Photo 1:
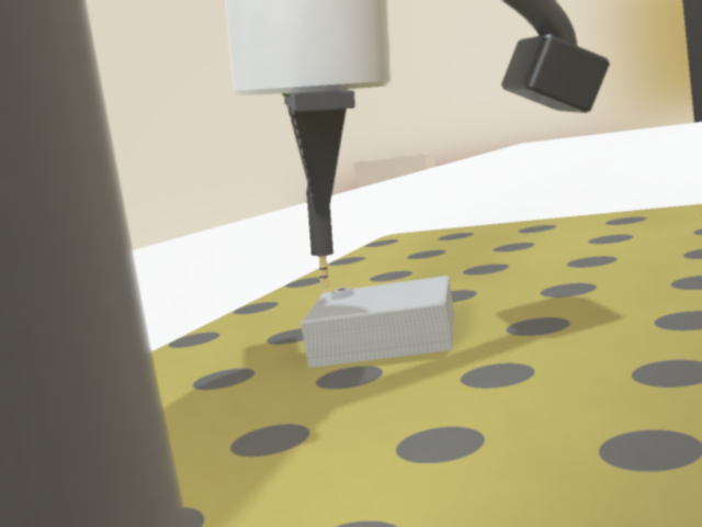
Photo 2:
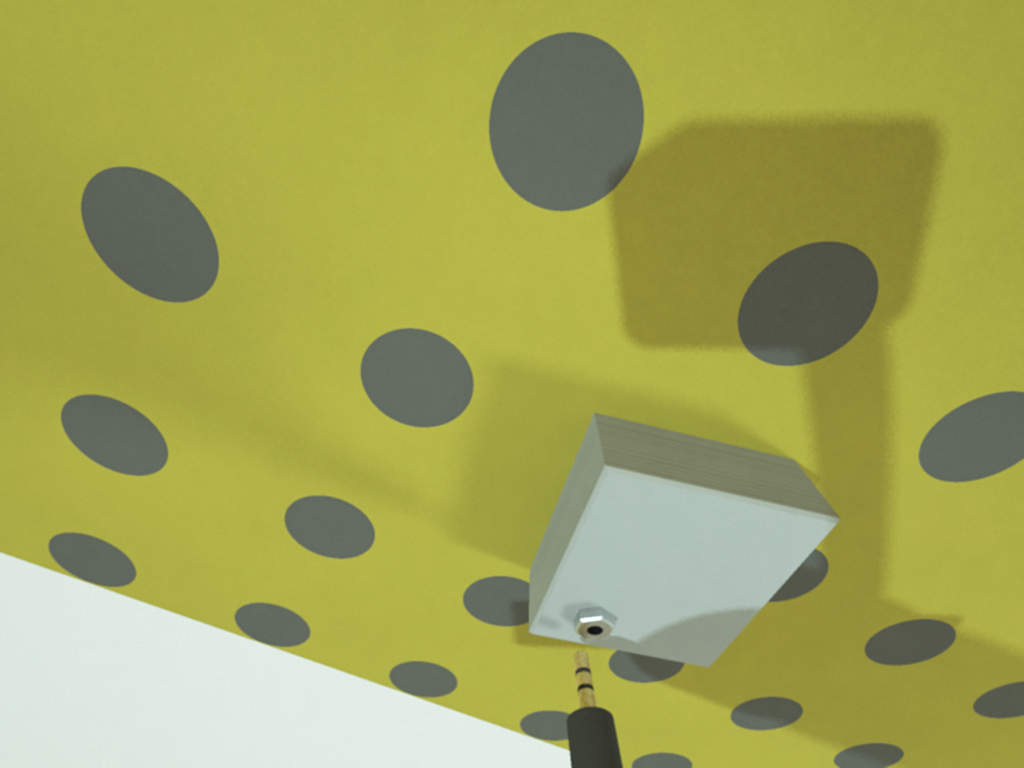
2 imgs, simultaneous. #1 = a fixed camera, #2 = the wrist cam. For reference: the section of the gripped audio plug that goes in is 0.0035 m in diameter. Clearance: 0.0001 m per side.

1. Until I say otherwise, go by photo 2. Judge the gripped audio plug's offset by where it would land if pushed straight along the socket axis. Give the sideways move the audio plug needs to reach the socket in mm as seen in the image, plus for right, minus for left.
+3.8 mm
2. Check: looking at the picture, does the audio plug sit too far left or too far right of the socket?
Too far left
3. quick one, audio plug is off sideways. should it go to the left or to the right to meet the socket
to the right
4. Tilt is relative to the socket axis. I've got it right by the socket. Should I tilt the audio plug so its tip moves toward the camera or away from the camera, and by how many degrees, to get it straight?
Tip toward the camera, 5°
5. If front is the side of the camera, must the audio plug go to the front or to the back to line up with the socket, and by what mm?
To the front, 6.2 mm.
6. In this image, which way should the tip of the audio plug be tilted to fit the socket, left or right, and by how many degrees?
Right, 3 degrees
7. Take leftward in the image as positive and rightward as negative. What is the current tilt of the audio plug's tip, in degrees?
3°
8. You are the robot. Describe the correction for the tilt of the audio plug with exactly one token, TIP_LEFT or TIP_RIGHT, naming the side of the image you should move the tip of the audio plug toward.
TIP_RIGHT
